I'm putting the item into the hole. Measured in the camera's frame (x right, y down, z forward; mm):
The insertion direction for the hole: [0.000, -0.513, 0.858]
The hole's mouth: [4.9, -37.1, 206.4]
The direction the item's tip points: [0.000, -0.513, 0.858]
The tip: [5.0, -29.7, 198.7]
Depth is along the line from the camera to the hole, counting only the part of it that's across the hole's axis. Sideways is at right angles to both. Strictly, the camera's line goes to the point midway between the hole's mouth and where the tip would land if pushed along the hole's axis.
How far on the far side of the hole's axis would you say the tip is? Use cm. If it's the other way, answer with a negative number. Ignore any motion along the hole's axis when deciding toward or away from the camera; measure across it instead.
0.2

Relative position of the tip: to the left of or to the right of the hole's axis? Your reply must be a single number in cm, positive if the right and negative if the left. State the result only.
0.0

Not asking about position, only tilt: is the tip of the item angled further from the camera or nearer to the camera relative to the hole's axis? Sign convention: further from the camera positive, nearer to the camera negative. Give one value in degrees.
0
